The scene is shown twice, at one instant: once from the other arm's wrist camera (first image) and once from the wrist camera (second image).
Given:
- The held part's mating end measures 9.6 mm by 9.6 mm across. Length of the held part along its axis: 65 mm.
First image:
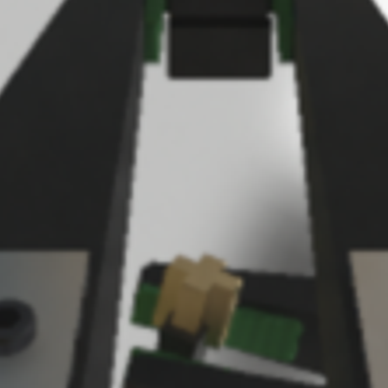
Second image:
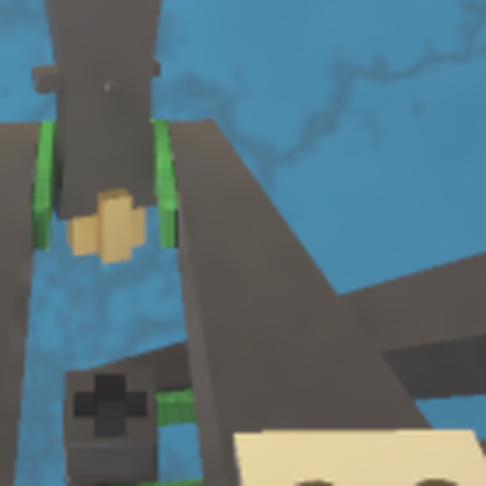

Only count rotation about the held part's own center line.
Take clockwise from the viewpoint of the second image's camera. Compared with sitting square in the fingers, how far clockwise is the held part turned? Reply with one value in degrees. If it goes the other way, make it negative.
-17
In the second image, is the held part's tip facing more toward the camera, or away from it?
Away
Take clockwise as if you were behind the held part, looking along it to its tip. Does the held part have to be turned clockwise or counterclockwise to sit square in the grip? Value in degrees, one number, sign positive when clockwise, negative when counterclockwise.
17
